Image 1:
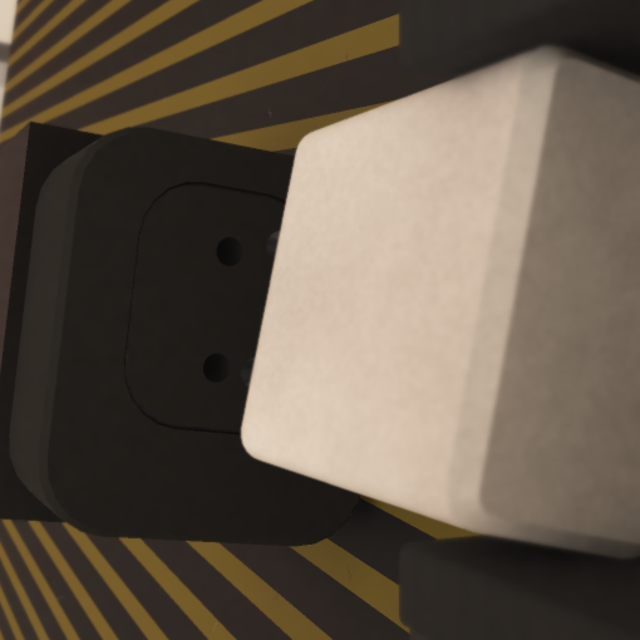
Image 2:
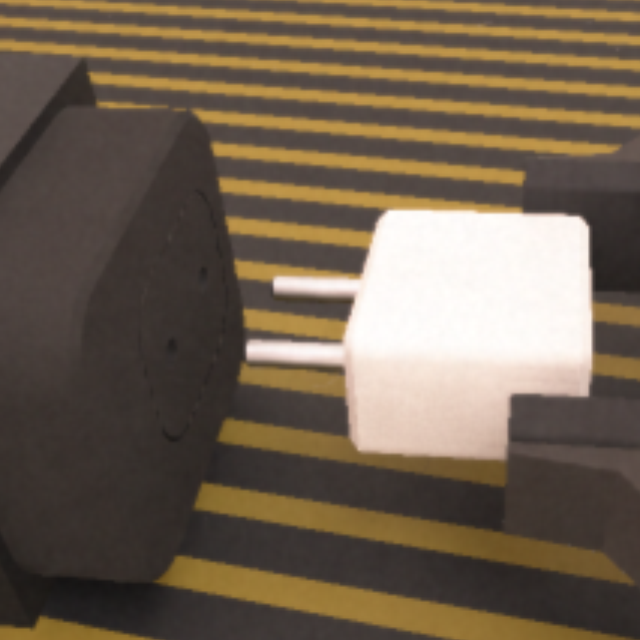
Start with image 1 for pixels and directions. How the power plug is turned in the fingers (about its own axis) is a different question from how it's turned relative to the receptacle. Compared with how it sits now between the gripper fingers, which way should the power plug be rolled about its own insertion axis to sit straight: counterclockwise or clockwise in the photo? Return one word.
counterclockwise
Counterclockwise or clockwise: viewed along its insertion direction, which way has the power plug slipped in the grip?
It has slipped clockwise in the grip.
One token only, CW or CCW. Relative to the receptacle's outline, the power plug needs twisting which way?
CCW
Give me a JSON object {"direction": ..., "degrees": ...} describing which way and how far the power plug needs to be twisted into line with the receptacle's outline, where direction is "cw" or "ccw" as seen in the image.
{"direction": "ccw", "degrees": 5.5}
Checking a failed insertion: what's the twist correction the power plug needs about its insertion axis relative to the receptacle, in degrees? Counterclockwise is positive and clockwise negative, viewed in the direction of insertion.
5.5°
